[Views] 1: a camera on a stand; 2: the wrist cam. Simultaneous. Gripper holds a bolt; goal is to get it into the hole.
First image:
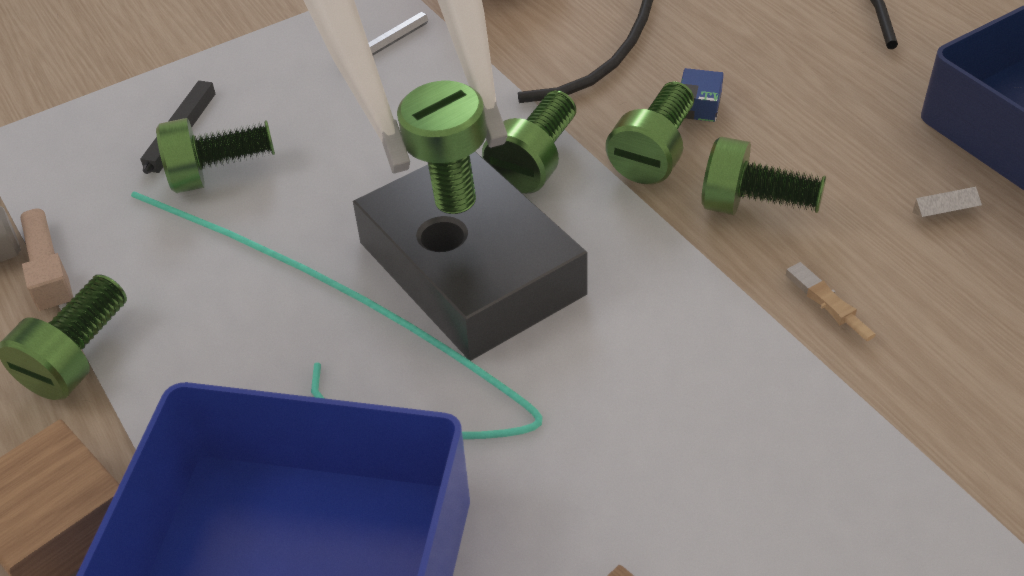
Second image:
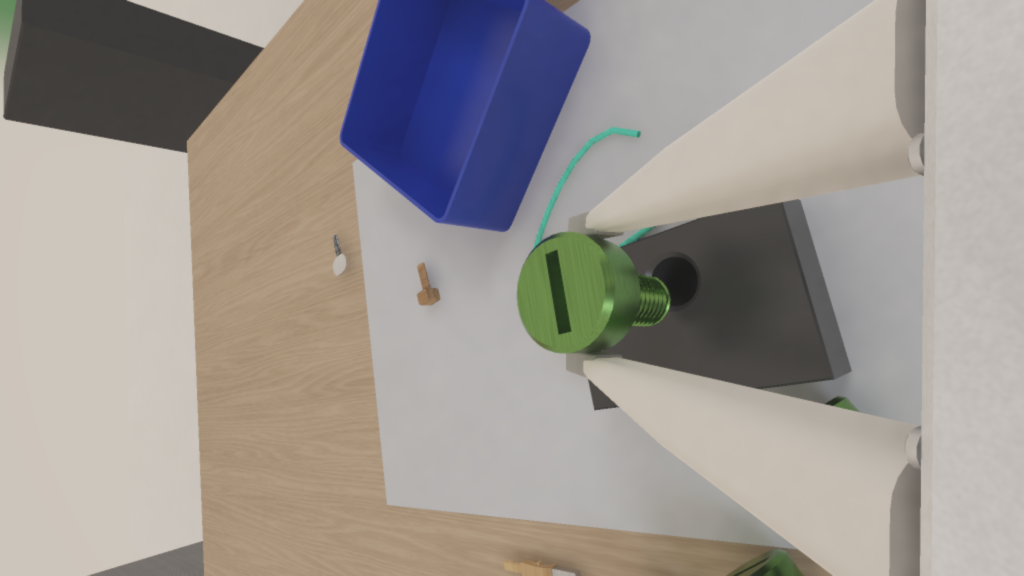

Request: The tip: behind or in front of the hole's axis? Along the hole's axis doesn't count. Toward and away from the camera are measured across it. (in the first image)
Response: Behind
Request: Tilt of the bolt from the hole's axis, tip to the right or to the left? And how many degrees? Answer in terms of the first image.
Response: Right, 3 deg
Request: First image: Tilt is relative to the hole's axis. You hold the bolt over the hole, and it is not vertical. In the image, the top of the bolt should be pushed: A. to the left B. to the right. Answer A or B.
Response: B
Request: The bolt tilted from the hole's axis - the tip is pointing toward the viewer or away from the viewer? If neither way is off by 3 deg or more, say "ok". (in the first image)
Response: ok
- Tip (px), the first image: (455, 200)
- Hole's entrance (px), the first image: (442, 233)
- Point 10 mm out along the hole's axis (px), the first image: (440, 218)
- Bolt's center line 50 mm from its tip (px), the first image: (441, 117)
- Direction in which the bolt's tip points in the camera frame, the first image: [0.09, 0.67, 0.73]
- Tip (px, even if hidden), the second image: (647, 301)
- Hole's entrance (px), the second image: (671, 281)
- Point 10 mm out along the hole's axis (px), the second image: (660, 280)
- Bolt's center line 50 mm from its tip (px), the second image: (571, 293)
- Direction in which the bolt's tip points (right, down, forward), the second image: [0.68, 0.07, 0.73]
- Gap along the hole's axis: 19.0 mm
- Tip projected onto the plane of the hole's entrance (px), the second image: (670, 301)
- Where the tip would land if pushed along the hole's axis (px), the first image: (458, 229)
